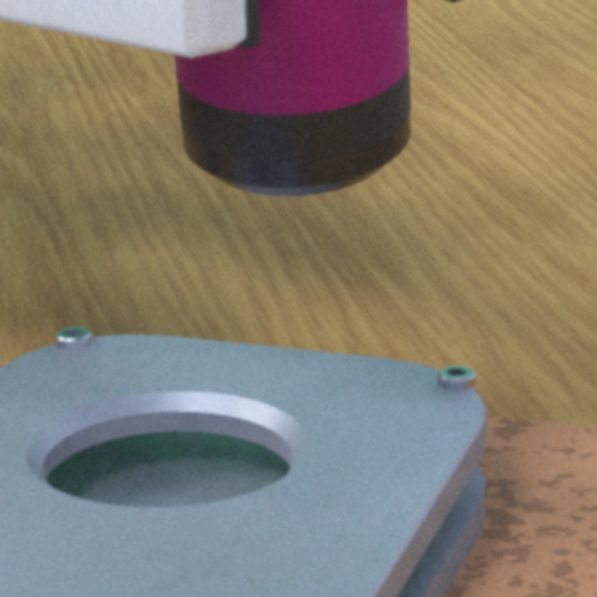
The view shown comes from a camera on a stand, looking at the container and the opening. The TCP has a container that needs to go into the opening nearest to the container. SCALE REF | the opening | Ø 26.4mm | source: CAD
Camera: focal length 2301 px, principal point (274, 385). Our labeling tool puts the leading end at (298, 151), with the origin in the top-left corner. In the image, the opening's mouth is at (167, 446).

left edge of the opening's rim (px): (41, 450)
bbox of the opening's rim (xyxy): [41, 397, 292, 499]
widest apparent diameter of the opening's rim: 251 px
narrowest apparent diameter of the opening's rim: 102 px
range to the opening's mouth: 24.2 cm
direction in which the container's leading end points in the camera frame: [0.06, 0.84, 0.54]
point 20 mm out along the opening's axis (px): (158, 266)
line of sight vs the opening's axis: 66 degrees
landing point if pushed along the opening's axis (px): (304, 424)
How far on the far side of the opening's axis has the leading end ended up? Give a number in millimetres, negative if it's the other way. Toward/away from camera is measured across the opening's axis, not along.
4
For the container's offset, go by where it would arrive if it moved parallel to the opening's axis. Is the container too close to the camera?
No.
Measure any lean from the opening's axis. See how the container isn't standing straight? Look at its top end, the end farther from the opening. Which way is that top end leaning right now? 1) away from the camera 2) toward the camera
2
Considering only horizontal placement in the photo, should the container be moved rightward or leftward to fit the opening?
It should be moved leftward.
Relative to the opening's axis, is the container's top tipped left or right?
left
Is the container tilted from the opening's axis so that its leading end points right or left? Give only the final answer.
right
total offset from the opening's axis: 15 mm
